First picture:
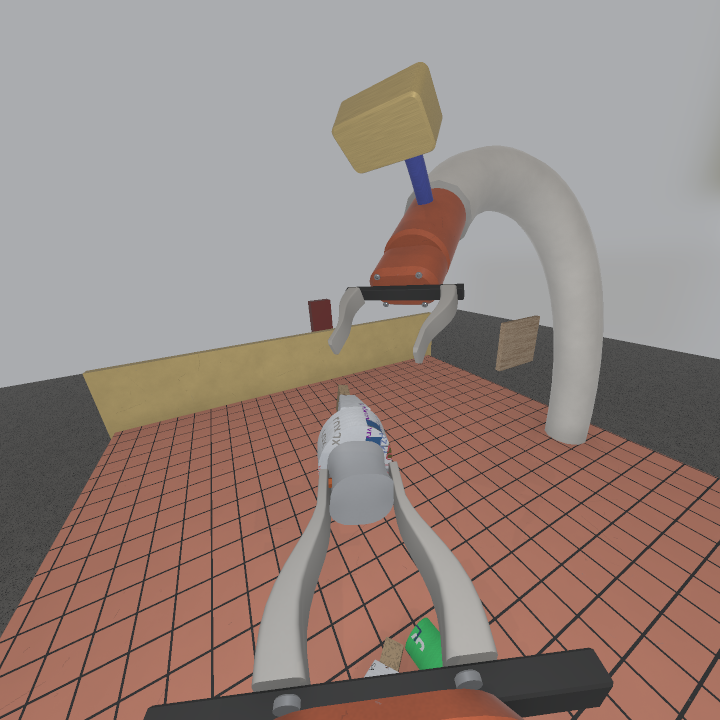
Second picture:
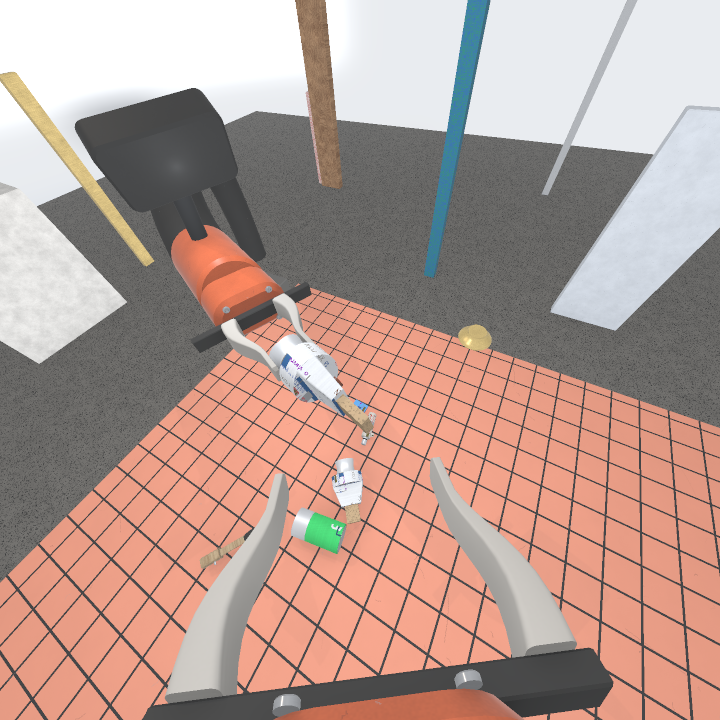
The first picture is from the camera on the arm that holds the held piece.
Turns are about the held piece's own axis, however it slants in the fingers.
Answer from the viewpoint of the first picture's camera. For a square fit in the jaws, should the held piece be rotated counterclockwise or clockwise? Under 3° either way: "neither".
counterclockwise
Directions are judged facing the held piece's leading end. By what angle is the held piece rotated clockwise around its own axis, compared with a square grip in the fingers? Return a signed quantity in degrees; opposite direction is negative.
-11
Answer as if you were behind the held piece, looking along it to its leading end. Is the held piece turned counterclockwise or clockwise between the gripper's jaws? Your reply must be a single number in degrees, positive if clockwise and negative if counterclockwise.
11
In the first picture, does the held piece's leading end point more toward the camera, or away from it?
away
